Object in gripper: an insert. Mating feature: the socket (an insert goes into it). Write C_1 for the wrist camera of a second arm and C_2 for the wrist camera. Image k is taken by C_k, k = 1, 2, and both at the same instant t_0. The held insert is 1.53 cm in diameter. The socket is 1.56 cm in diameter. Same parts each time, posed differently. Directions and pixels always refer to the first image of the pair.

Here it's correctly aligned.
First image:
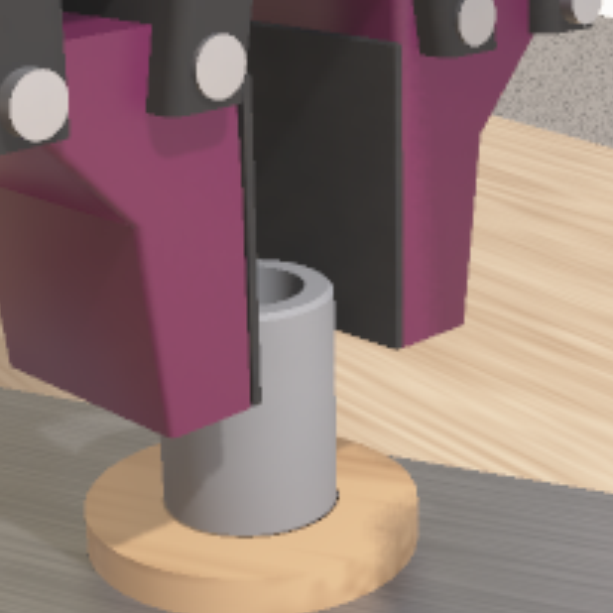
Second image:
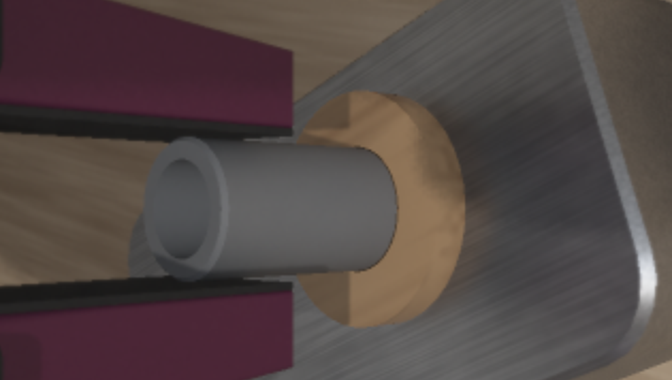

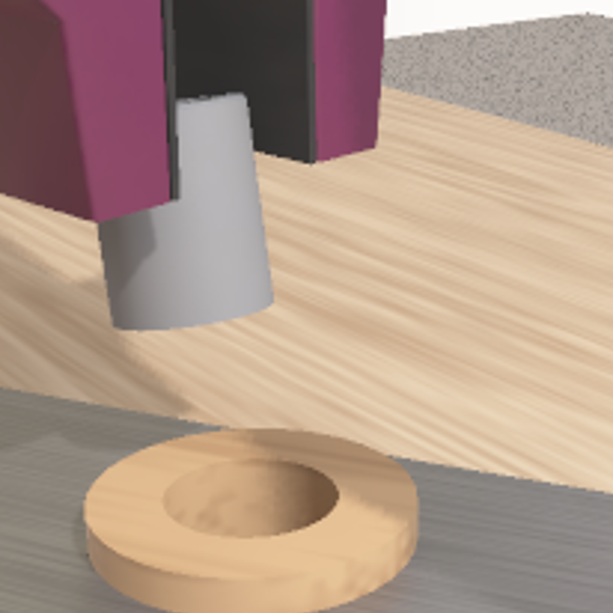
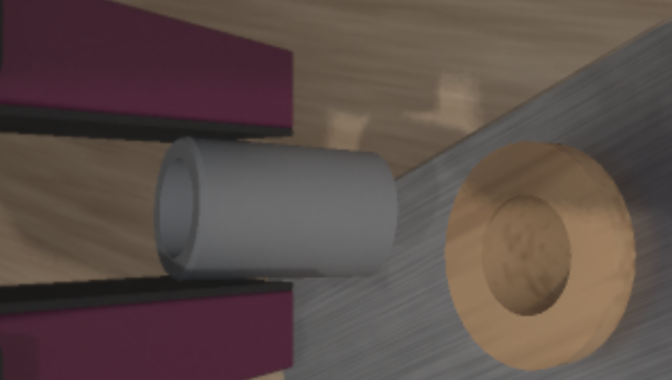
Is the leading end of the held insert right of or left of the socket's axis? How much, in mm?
left, 4 mm
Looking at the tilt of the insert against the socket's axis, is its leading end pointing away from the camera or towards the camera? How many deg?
towards, 10 degrees
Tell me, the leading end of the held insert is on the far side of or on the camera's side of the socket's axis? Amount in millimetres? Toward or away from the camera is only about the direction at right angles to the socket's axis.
far side, 14 mm
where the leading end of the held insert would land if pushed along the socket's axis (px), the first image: (199, 435)

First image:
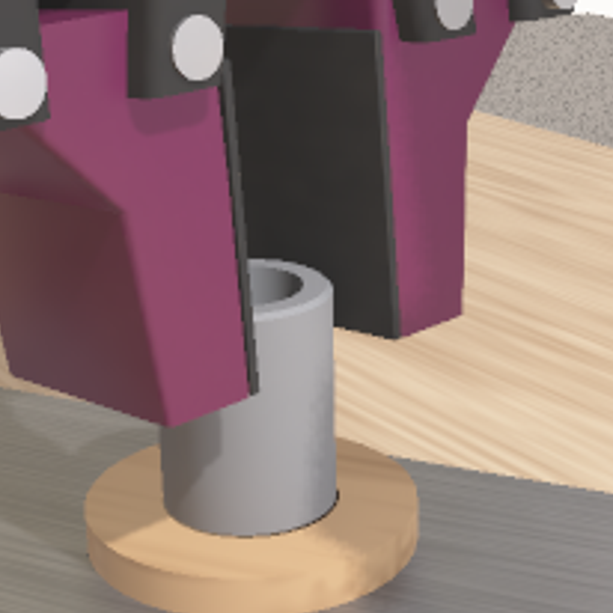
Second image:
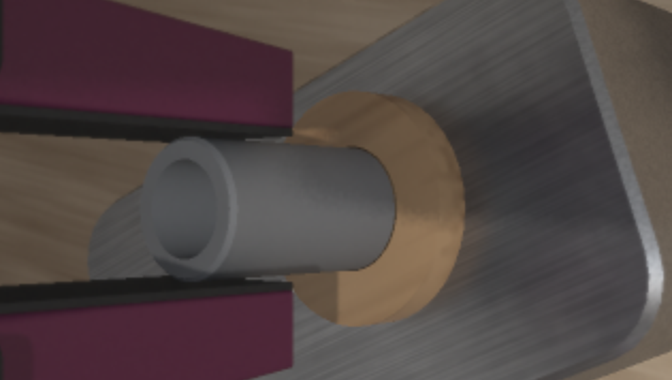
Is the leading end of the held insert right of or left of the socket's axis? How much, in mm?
0 mm
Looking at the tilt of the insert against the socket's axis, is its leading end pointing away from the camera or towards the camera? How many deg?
0 degrees
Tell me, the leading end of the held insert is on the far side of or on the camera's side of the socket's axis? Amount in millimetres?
0 mm
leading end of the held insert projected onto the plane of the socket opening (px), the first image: (250, 496)

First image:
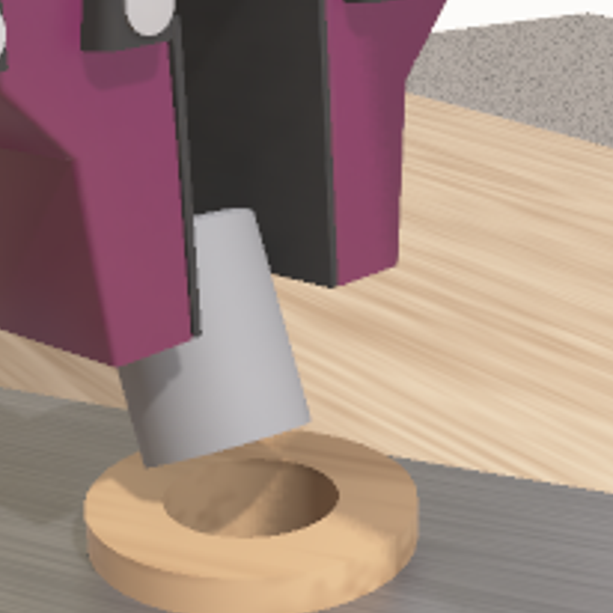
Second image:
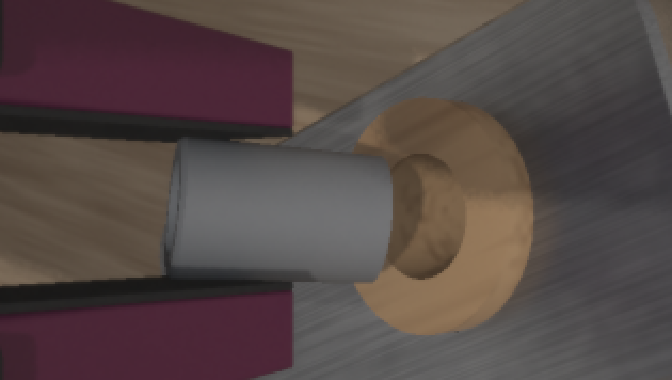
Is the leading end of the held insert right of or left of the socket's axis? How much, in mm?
left, 2 mm
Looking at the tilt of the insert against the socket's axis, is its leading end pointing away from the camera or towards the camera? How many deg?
towards, 22 degrees
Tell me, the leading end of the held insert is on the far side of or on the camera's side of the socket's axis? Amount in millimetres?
far side, 1 mm
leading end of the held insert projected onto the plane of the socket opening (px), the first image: (230, 490)

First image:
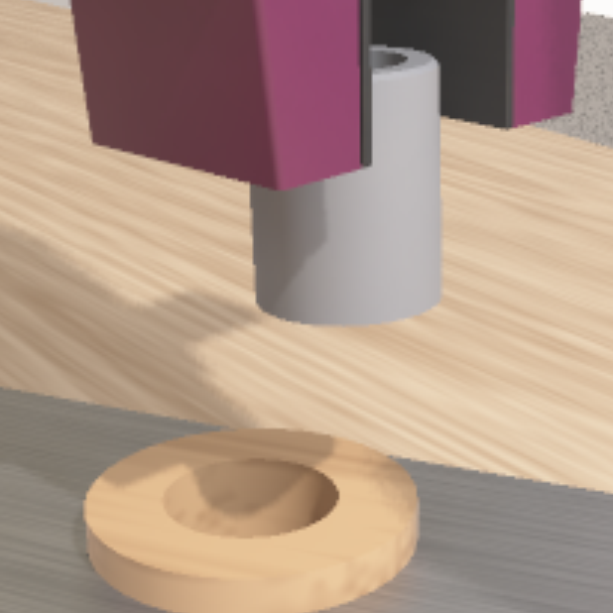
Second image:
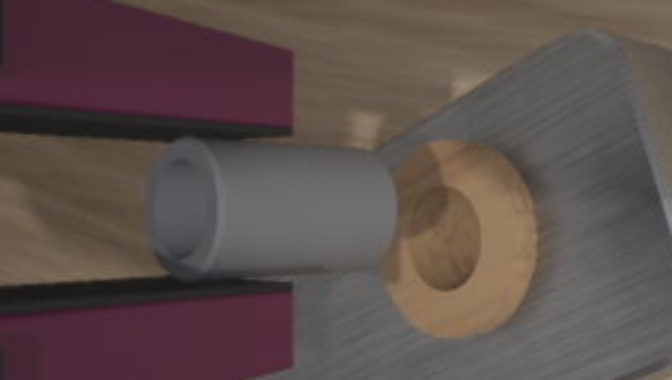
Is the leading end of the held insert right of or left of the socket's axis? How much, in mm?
right, 9 mm
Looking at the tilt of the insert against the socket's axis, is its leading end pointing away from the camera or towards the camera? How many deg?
towards, 1 degree
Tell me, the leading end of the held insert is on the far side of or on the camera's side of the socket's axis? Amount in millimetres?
camera's side, 3 mm
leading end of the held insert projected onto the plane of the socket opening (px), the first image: (351, 509)
